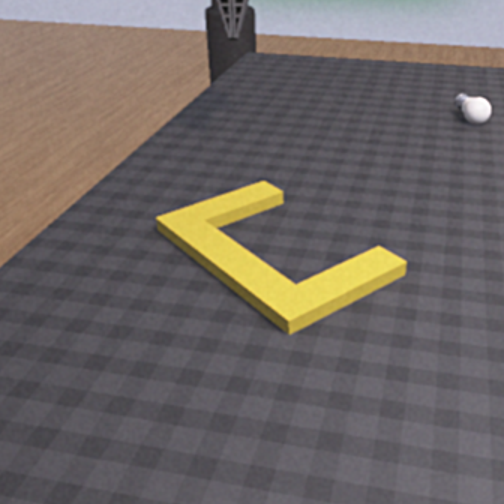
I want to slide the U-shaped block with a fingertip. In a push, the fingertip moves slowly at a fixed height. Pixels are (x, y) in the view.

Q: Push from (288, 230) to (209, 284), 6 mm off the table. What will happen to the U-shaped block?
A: It slides along with almost no turn.
